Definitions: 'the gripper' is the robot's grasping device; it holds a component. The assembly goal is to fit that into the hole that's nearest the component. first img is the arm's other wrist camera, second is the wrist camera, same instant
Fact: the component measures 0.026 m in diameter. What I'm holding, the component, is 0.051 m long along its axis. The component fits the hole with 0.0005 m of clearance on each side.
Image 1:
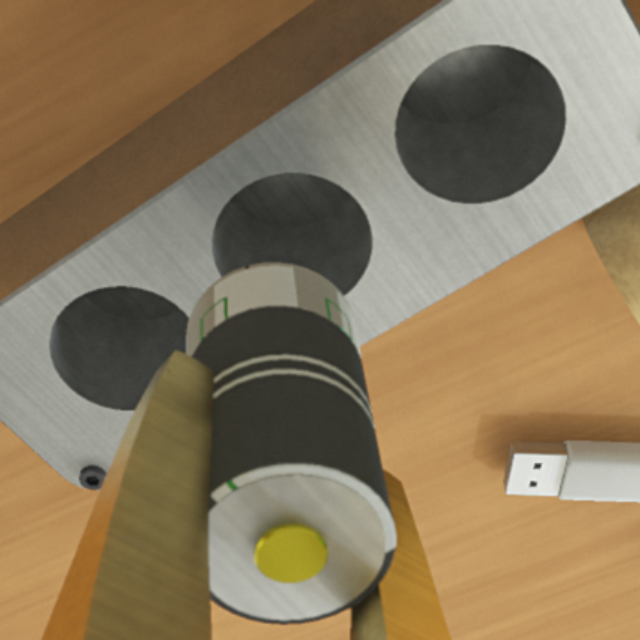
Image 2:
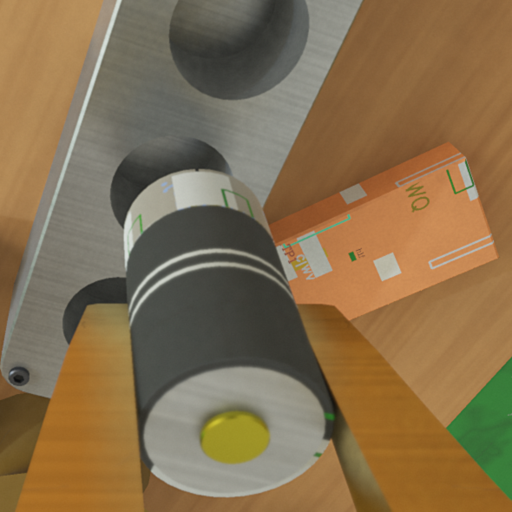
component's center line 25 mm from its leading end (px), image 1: (279, 431)
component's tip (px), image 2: (193, 230)

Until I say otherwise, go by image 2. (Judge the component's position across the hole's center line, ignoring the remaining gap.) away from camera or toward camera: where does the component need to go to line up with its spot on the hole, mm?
away from camera, 3 mm
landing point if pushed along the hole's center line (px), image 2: (181, 177)
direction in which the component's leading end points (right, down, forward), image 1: [-0.06, -0.59, 0.80]
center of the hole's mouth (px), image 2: (172, 194)
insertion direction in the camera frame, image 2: [0.00, -0.50, 0.87]
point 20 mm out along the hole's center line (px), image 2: (181, 239)

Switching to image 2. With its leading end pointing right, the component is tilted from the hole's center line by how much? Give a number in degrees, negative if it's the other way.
1

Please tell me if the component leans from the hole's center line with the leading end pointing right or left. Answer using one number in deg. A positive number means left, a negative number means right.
-1
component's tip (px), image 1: (271, 336)
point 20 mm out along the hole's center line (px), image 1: (294, 311)
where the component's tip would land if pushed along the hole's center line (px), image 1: (270, 256)
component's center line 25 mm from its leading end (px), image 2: (210, 314)
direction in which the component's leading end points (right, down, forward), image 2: [0.01, -0.55, 0.83]
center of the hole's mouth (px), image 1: (292, 245)

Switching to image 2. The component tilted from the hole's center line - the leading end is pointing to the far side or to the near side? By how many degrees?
3° to the near side
